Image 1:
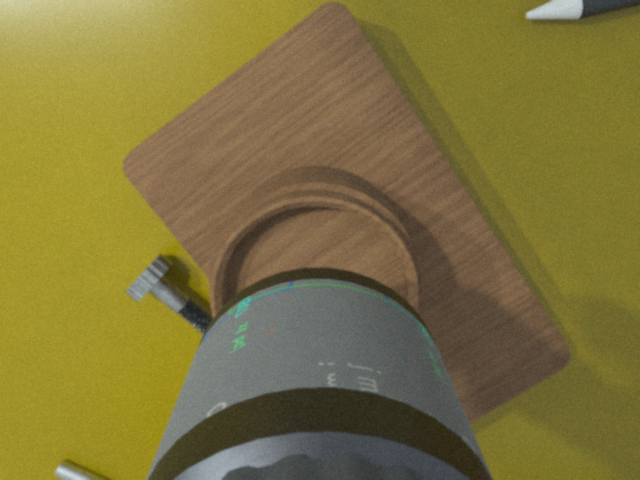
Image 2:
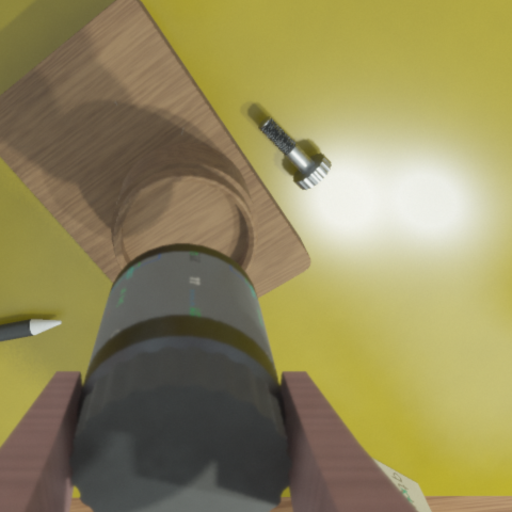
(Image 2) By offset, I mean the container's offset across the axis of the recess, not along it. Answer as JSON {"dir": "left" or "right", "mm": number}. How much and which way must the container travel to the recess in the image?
{"dir": "right", "mm": 1.0}
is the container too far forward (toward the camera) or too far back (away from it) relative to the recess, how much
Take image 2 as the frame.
too far back, 1.3 mm
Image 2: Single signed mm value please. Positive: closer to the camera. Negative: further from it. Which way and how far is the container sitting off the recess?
-1.3
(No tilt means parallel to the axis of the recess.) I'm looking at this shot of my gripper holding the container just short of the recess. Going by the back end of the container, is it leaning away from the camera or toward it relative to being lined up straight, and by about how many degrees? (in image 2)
Toward the camera, 2.0°
